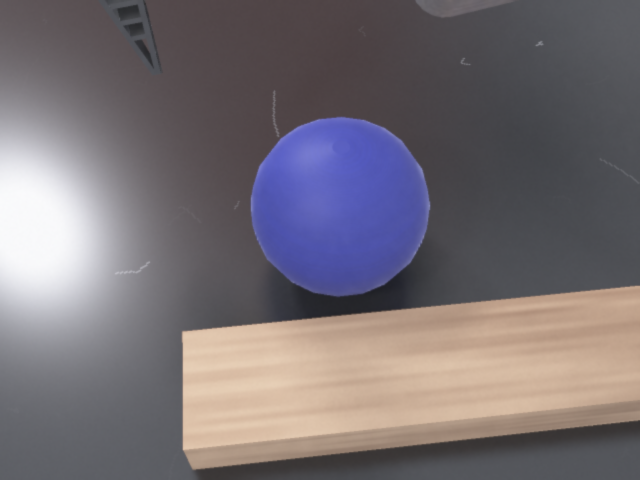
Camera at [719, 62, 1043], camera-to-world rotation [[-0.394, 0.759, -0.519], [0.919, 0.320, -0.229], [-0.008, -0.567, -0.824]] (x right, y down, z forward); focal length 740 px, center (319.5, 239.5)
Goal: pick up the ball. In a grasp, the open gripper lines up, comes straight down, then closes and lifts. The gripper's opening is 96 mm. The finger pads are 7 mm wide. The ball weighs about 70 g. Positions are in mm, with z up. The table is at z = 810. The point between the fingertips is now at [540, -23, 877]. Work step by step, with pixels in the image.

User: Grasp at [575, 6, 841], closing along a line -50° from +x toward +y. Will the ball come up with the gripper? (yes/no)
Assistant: Open fingertips: [203, 239] and [470, 173]
Their height above the table: 31 mm
Way in: clear.
The fingers overlap it by 30 mm from their tips.
Width at the pads: 60 mm
Once gripped, the pads press on it head-on.
Weight: about 70 g
Center of mass: [339, 206], 2 mm horizontally from the middle of where it's gripped
The pads can hold that.
Answer: yes
